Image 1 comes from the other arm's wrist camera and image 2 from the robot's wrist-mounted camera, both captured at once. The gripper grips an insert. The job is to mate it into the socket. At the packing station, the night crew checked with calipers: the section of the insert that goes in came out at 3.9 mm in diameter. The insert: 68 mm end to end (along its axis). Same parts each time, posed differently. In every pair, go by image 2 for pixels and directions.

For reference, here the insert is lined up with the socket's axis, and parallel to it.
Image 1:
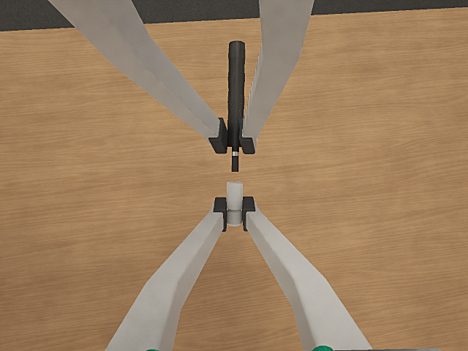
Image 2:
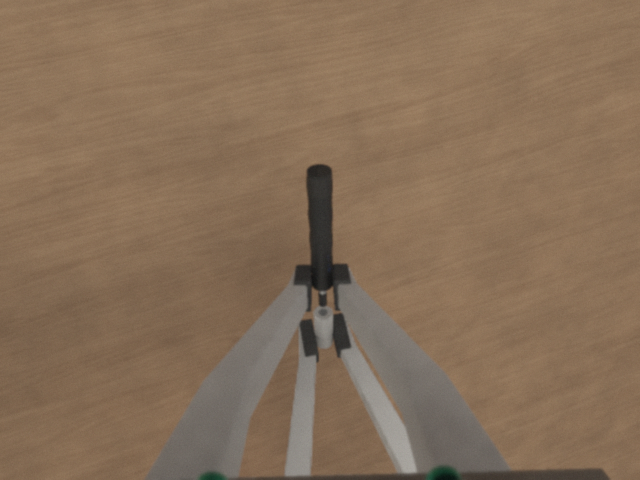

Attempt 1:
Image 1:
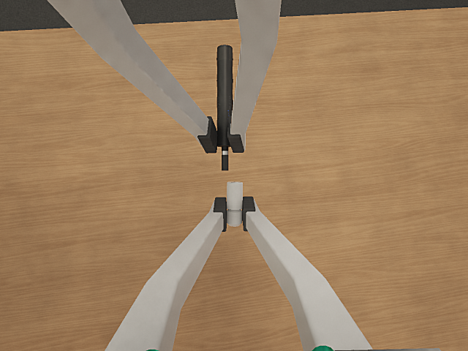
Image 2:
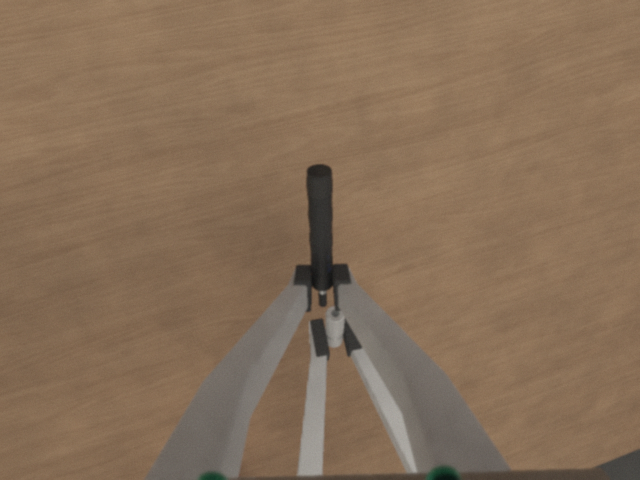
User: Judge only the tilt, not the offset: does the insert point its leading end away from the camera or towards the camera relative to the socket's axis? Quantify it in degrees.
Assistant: 3.9° towards
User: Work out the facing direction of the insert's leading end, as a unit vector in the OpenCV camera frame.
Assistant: [0.02, 0.75, 0.66]

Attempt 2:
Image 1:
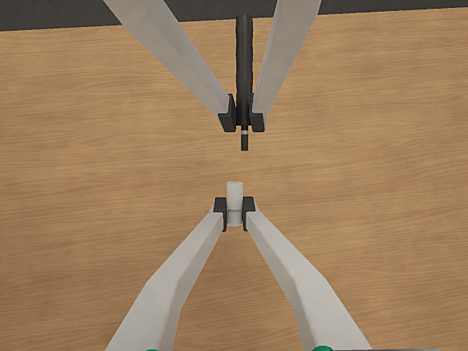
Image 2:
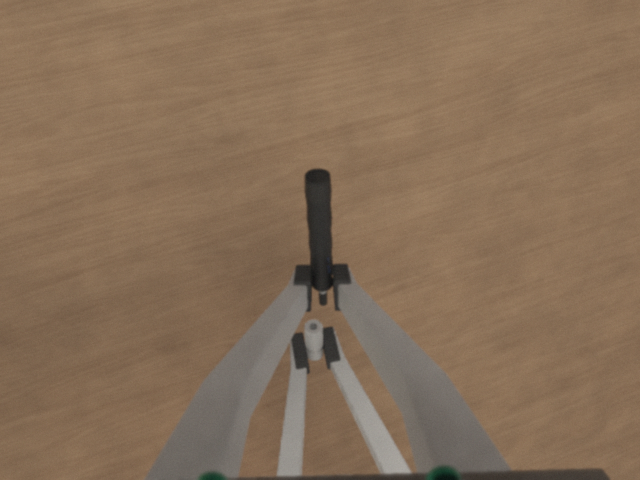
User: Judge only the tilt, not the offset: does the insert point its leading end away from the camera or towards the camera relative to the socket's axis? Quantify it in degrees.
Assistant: 3.1° away
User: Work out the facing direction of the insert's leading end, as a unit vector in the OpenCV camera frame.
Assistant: [0.03, 0.72, 0.70]

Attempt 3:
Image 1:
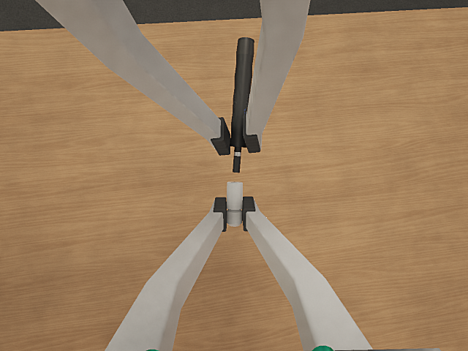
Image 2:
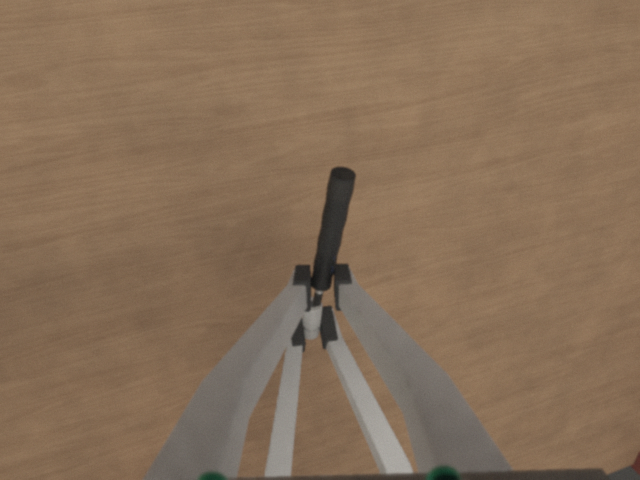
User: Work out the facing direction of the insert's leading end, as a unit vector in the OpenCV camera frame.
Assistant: [-0.13, 0.73, 0.67]
